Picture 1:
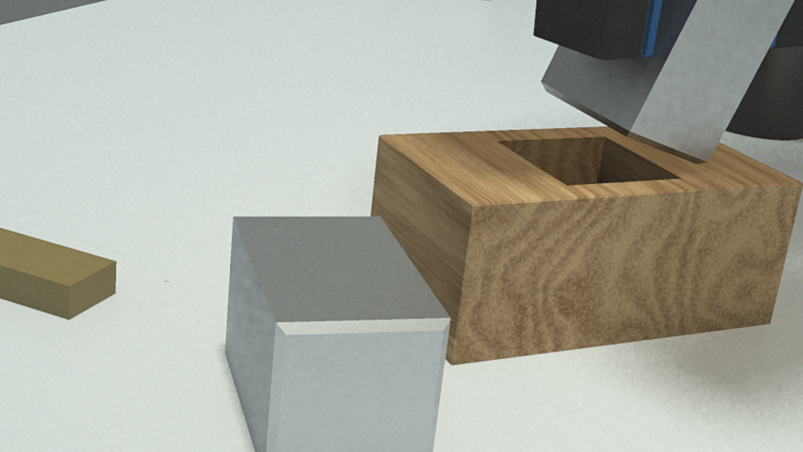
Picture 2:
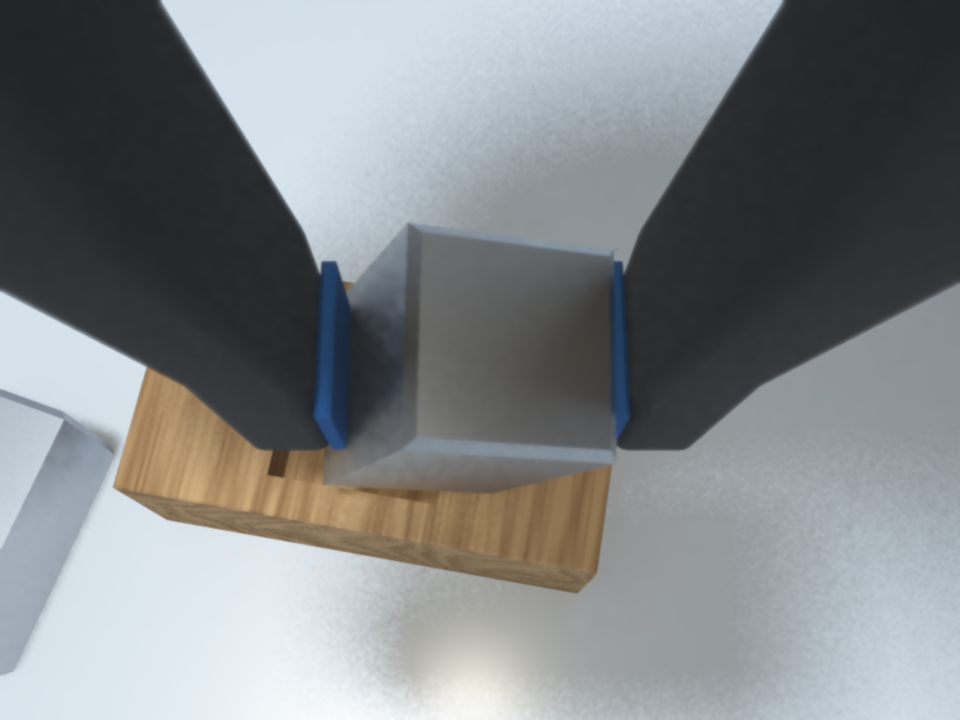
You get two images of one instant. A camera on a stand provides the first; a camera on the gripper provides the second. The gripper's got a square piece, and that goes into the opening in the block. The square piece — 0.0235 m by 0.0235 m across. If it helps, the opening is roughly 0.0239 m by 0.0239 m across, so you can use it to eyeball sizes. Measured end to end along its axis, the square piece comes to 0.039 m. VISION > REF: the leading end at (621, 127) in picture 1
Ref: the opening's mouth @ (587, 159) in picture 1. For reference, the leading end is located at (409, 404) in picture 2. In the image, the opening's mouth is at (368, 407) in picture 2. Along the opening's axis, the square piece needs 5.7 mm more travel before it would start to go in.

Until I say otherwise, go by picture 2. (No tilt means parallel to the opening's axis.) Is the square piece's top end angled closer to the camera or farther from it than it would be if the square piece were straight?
It's angled closer to the camera.
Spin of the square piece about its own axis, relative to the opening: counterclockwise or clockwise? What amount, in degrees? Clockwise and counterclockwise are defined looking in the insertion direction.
10 deg counterclockwise
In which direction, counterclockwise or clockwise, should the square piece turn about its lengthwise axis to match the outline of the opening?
clockwise
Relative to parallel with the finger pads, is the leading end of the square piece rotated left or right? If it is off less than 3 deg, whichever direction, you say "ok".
left
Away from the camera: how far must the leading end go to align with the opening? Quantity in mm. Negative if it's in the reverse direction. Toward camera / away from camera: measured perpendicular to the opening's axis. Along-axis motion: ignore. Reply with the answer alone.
2.7
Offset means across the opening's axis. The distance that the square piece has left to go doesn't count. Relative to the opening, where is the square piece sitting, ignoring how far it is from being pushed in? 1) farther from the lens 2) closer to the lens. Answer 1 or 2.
2
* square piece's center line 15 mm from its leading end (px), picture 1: (660, 51)
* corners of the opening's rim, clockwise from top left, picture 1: (496, 141), (605, 136), (682, 178), (567, 185)
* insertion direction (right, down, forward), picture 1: [-0.11, 0.93, 0.36]
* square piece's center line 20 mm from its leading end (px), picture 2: (457, 376)
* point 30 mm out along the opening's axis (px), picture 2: (344, 338)
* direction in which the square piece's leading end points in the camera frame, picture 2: [-0.34, 0.20, 0.92]
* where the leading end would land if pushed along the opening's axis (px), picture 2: (412, 414)
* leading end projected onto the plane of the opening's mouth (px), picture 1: (615, 157)
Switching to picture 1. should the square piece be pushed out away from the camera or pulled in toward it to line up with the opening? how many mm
pulled in toward the camera, 3.8 mm
